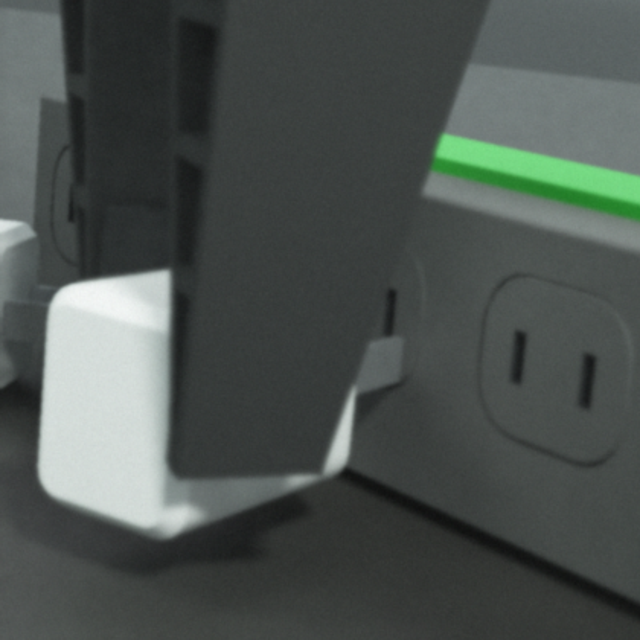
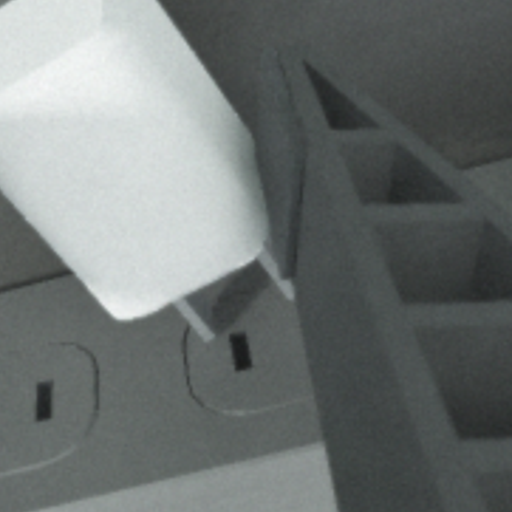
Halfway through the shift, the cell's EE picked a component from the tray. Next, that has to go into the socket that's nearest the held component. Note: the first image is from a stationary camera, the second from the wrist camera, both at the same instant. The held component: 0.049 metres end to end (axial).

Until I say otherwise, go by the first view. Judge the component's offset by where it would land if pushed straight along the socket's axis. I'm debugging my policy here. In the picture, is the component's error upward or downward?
Downward

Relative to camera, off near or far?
Near

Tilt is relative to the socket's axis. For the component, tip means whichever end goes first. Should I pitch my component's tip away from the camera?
No.

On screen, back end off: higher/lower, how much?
Lower, 5°

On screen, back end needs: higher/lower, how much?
Higher, 5°

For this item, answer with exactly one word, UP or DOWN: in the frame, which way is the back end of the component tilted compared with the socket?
DOWN
